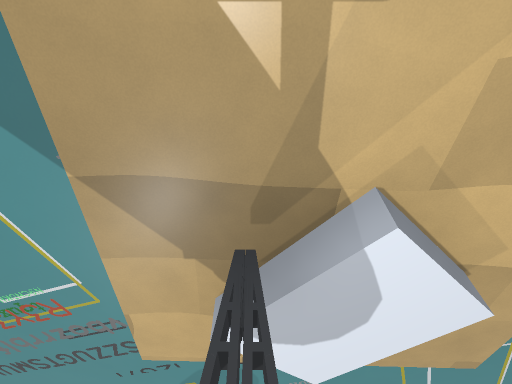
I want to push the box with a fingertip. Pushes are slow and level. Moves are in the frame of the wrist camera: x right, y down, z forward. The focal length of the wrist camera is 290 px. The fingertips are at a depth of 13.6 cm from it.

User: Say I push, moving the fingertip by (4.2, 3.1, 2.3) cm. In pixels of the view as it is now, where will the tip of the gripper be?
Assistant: (323, 303)

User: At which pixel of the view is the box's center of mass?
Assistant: (339, 305)

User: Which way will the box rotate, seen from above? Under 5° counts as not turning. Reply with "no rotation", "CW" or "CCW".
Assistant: no rotation
